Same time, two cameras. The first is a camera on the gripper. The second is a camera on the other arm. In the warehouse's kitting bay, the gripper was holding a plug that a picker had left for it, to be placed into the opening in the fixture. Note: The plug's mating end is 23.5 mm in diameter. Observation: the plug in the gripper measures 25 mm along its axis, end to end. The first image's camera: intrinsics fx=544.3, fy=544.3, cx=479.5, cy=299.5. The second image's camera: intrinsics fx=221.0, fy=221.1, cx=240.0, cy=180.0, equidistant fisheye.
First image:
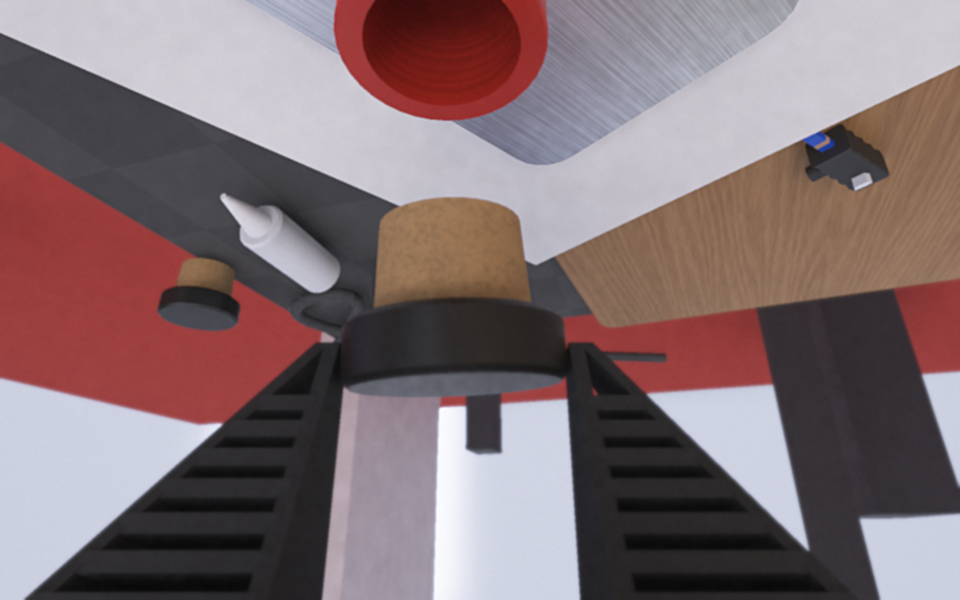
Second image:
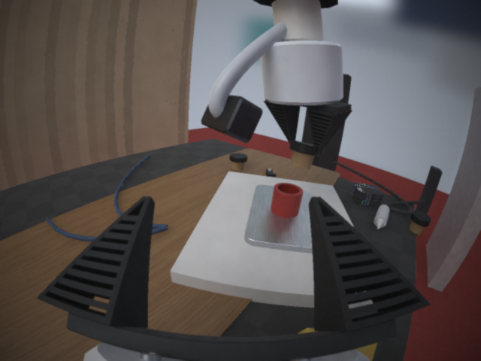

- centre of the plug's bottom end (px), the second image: (300, 166)
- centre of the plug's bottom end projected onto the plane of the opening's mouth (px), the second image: (296, 186)
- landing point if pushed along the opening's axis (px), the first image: (453, 112)
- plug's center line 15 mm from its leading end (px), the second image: (303, 152)
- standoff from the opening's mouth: 23.4 mm
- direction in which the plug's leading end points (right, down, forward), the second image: [-0.18, 0.94, 0.28]
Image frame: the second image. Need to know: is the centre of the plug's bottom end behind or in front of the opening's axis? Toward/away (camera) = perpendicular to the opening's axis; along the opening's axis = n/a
behind
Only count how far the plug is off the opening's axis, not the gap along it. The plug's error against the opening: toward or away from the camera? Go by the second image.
Away
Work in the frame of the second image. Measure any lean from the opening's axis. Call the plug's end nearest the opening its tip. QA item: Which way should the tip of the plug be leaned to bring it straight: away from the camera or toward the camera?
The tip should be leaned 8° away from the camera.
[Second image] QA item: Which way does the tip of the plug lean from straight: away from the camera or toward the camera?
The tip leans 8° toward the camera.
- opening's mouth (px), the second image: (288, 188)
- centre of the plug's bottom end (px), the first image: (450, 227)
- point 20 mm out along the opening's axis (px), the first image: (438, 155)
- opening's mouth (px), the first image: (442, 48)
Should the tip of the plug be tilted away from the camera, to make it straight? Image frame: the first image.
Yes
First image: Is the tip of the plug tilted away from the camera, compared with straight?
No
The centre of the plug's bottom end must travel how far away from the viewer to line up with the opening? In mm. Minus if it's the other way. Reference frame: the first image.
-13.4
